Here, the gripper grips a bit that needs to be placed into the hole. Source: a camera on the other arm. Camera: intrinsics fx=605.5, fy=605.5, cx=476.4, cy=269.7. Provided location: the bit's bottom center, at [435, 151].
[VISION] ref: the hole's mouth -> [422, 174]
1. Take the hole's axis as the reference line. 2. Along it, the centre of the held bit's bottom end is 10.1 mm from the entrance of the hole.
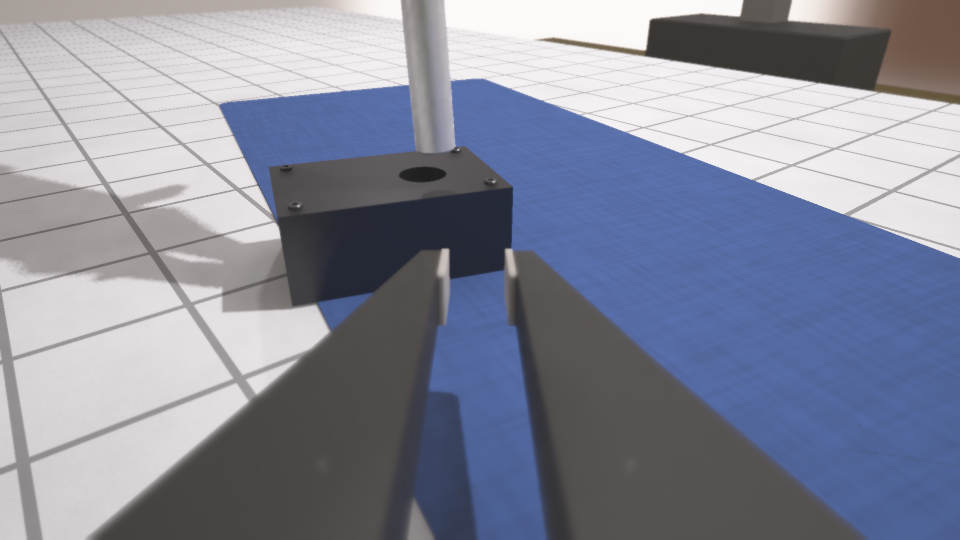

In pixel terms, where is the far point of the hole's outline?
[422, 166]

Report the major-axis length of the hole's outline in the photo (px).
48 px

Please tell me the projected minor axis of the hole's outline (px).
16 px

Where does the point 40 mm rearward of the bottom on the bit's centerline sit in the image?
[423, 13]

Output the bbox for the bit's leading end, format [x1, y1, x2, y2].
[420, 146, 451, 155]

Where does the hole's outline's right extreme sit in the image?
[446, 173]

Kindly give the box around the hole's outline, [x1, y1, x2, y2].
[398, 166, 446, 182]

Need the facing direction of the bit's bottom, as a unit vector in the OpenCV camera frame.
[0.05, 0.89, 0.46]

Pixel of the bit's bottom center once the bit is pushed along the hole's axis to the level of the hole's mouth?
[436, 181]

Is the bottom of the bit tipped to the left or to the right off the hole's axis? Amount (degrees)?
Right, 3°

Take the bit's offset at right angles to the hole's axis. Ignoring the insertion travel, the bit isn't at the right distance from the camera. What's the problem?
It's too close to the camera.

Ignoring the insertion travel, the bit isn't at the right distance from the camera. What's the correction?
Move it farther from the camera.
